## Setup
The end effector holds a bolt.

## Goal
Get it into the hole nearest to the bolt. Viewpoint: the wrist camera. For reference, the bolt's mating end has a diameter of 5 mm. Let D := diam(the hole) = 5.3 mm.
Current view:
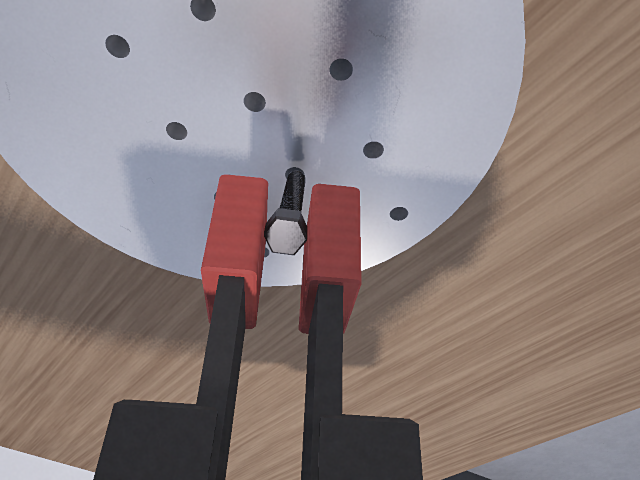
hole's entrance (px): [294, 175]
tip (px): [296, 179]
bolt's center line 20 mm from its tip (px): [291, 204]
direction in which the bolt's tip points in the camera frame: [0.01, -0.40, 0.92]
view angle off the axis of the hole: 37°
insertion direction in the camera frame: [0.03, -0.70, 0.71]
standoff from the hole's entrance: 0.28 cm
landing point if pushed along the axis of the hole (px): [297, 172]
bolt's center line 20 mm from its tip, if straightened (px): [291, 231]
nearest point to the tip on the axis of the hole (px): [294, 181]

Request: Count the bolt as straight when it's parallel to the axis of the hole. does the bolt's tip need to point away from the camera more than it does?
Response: no

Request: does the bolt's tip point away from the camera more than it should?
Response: yes

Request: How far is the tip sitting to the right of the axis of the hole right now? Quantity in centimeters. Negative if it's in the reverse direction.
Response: 0.05

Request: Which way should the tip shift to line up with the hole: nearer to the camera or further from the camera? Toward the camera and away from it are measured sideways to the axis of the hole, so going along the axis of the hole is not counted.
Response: further
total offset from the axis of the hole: 0.10 cm
